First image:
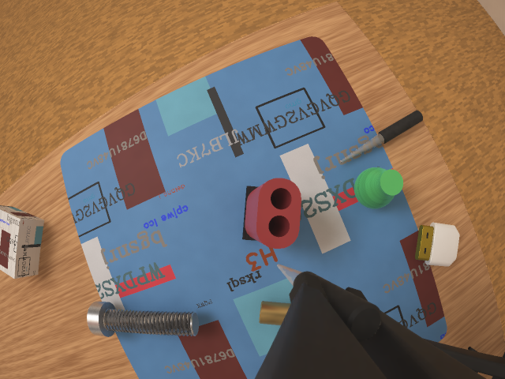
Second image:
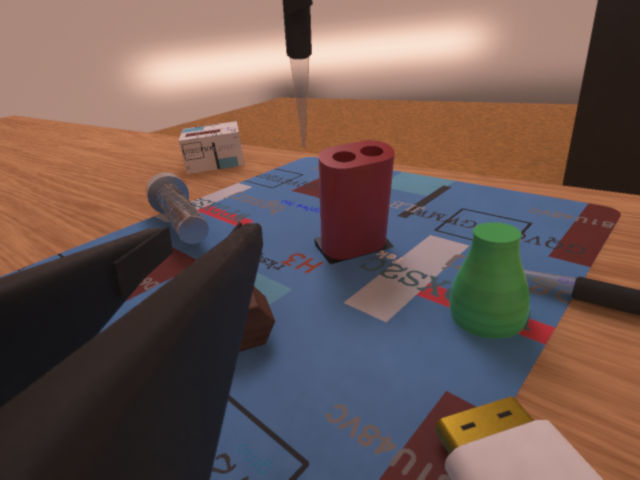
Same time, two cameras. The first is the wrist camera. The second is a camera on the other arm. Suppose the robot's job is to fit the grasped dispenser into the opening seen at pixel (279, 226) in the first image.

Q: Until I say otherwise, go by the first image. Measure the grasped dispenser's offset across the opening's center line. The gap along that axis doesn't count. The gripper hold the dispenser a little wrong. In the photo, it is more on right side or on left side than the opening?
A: Left side
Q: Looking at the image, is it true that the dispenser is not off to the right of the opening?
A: Yes
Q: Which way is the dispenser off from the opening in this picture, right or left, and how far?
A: Left, 2.4 mm
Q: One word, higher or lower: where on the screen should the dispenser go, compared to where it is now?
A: higher
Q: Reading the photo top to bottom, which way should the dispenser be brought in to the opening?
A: Toward the top
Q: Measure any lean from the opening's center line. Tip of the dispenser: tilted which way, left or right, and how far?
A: 1.9° to the left
